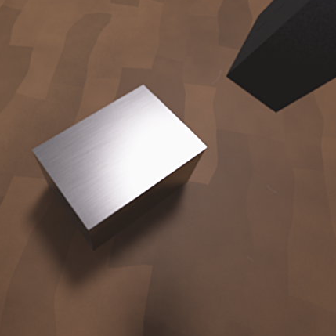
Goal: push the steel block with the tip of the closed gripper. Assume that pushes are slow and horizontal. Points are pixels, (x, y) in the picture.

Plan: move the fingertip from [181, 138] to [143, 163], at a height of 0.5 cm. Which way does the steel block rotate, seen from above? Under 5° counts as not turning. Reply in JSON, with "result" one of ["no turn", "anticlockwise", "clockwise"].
{"result": "no turn"}
